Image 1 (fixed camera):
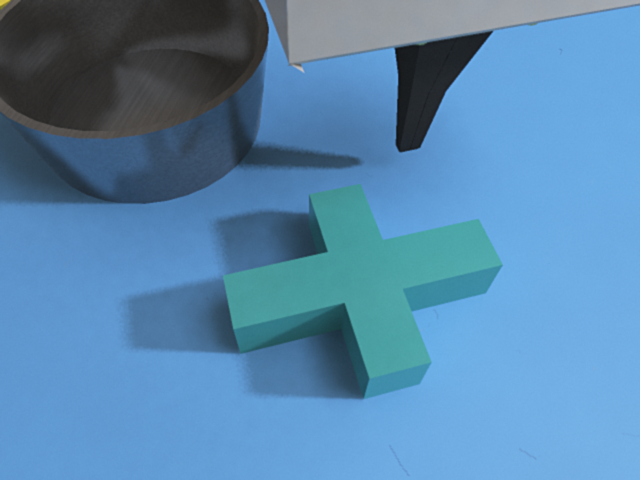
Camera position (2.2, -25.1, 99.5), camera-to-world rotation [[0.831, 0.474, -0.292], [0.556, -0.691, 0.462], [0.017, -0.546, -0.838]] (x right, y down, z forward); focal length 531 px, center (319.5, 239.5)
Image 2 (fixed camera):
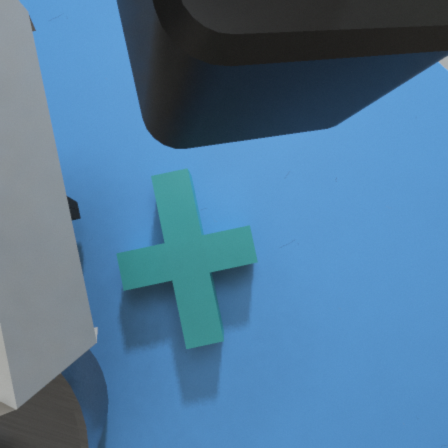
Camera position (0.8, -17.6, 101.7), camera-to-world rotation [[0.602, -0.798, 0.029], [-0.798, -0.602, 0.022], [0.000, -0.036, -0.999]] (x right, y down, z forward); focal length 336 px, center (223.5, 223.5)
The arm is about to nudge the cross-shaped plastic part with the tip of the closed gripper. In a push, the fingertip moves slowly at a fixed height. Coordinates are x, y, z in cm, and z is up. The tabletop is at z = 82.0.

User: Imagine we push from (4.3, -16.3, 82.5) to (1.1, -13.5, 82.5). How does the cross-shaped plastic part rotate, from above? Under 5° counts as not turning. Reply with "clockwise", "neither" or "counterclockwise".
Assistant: counterclockwise
